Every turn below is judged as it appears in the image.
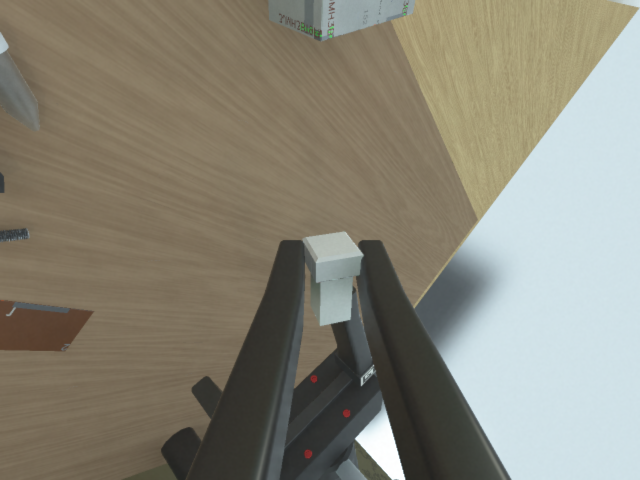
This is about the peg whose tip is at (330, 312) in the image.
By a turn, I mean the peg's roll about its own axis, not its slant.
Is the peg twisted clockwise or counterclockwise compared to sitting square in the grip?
Counterclockwise

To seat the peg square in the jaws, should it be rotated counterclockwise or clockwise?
Clockwise

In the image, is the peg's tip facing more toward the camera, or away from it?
Away
